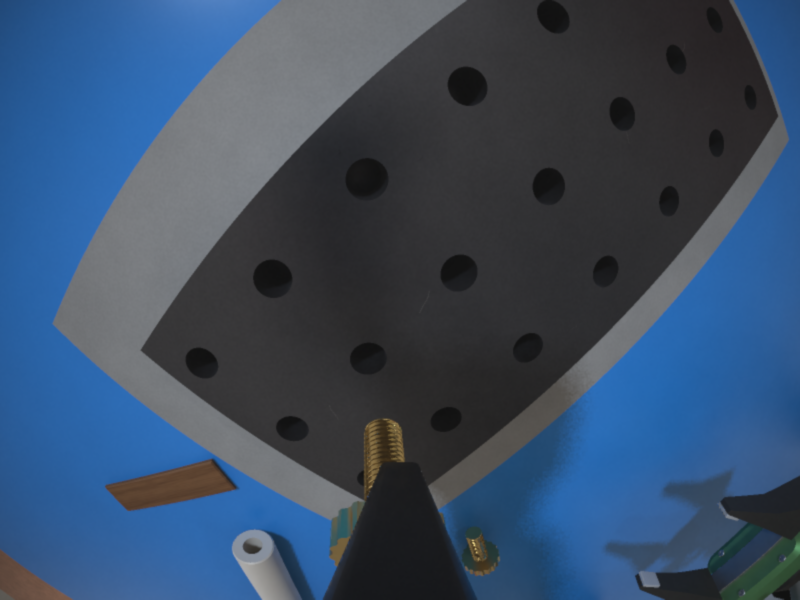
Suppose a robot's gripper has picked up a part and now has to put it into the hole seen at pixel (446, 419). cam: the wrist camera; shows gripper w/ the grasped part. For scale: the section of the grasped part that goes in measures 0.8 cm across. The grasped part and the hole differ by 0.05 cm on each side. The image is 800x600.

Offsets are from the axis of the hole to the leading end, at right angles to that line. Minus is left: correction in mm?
15.4 mm

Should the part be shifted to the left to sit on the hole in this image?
No

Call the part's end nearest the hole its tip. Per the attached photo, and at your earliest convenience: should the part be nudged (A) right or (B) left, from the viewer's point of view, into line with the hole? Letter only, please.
A

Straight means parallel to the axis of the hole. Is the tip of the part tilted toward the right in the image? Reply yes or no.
yes

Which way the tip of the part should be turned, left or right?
It should be turned to the left.

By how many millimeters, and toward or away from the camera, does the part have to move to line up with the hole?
18.4 mm away from the camera.

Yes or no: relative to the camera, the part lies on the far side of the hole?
No
